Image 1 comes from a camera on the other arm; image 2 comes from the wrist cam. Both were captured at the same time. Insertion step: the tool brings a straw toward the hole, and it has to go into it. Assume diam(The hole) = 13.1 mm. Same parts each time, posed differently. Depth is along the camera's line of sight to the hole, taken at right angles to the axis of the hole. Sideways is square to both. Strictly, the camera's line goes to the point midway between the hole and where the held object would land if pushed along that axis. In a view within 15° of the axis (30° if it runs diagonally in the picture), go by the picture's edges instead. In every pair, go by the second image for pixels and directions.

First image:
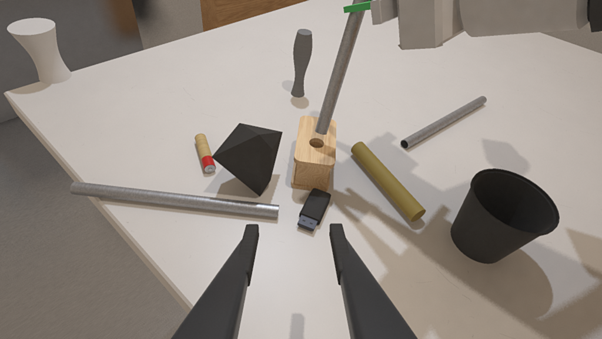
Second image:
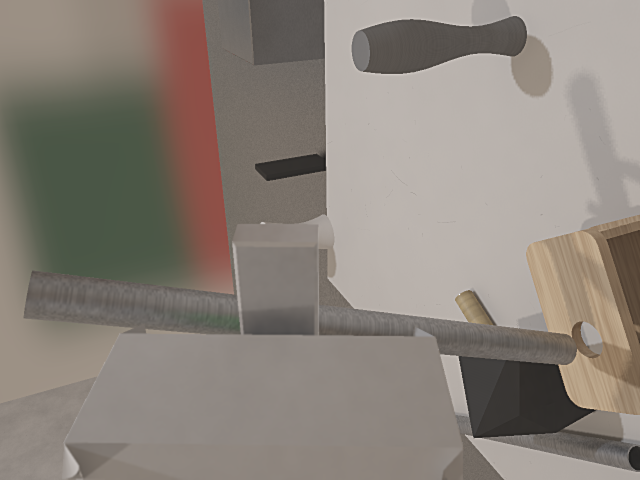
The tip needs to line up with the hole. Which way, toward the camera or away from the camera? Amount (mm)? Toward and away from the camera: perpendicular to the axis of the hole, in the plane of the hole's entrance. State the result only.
Away, 2 mm

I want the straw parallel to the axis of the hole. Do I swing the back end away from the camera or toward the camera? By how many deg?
Away, 12°

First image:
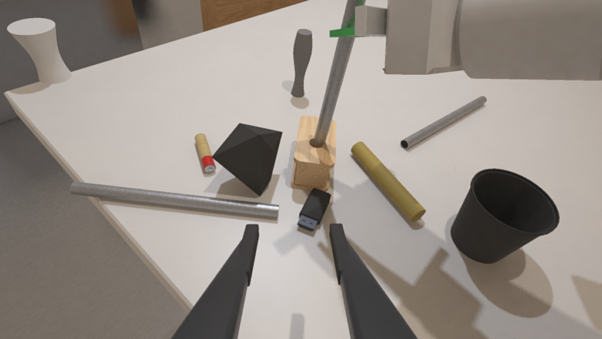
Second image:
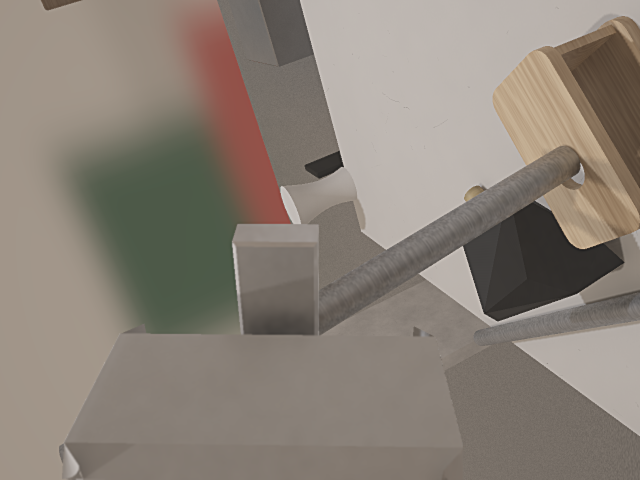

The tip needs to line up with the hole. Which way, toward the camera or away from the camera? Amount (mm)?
Away, 2 mm

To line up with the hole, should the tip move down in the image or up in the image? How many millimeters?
Down, 3 mm

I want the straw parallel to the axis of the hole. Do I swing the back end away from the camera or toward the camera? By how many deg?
Away, 3°

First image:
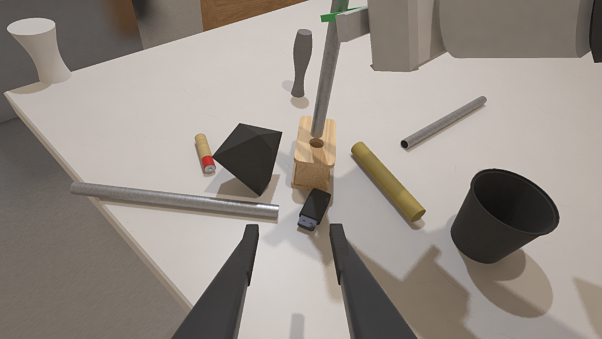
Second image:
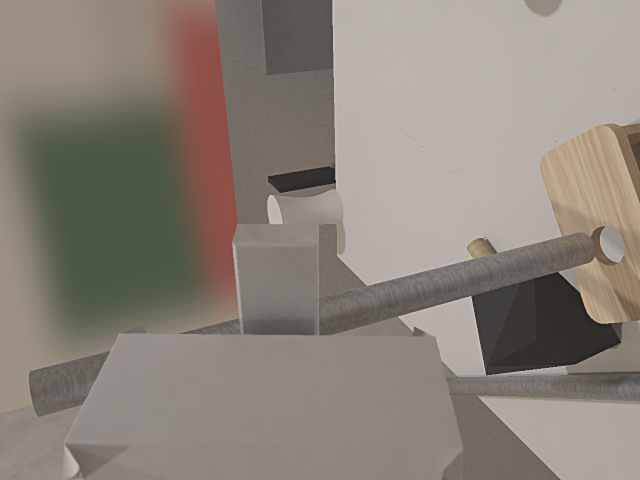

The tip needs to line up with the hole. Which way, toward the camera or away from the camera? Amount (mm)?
Toward, 1 mm

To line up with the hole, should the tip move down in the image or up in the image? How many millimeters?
Down, 1 mm

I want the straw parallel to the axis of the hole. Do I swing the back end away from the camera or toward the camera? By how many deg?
0°
